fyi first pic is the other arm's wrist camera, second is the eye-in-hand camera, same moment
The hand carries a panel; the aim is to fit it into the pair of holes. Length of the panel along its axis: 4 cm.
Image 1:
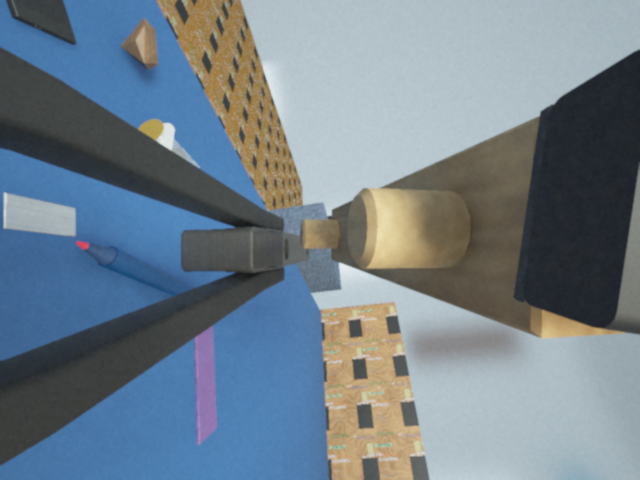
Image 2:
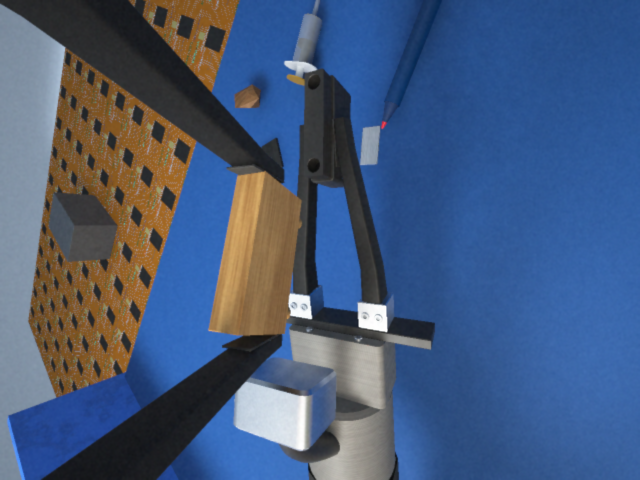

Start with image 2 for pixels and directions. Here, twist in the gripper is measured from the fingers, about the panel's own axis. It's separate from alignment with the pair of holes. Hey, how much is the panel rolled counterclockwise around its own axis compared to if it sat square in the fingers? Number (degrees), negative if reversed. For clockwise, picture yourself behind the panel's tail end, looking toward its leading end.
0
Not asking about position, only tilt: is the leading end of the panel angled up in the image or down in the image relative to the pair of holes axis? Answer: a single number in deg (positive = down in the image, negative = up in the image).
17
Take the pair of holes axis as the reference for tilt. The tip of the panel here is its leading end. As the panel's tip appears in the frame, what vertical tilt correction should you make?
Tip tilted up
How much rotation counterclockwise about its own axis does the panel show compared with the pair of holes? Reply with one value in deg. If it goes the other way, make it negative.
2
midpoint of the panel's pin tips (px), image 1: x=316, y=232
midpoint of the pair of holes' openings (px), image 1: x=299, y=248
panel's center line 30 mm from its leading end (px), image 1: x=480, y=234
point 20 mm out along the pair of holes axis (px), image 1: x=345, y=248
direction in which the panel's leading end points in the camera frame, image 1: [-0.99, -0.01, -0.17]
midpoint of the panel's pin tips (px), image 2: x=291, y=266
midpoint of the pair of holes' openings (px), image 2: x=313, y=123
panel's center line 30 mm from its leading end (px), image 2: x=253, y=253
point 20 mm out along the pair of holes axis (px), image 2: x=293, y=109
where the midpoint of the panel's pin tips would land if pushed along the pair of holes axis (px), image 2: x=308, y=263
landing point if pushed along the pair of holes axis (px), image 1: x=212, y=234
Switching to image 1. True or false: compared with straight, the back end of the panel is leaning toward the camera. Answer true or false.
false
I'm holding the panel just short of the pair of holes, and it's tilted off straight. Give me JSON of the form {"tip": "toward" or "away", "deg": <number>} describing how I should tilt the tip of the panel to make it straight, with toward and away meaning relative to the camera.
{"tip": "away", "deg": 17}
